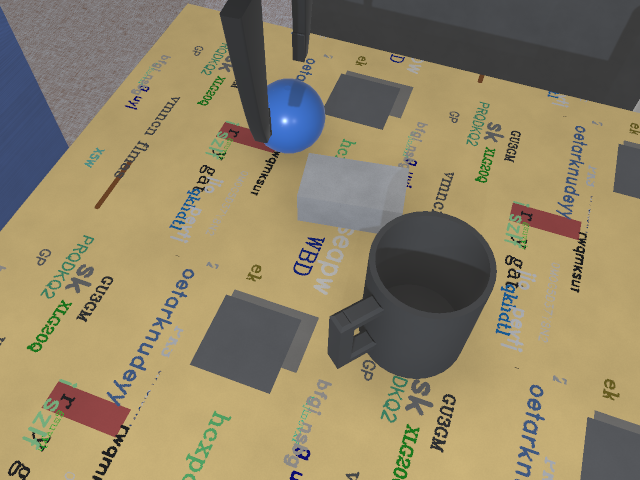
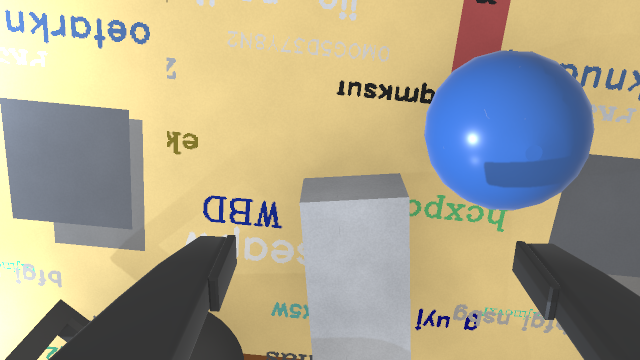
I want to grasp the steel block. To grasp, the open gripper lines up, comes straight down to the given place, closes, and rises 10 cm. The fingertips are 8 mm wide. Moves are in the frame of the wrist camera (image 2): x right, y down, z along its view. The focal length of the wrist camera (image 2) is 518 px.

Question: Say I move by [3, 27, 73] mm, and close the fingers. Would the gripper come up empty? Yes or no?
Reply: Yes

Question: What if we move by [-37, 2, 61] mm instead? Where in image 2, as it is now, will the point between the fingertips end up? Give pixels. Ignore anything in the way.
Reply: [256, 233]

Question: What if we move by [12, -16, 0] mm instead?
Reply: [420, 186]
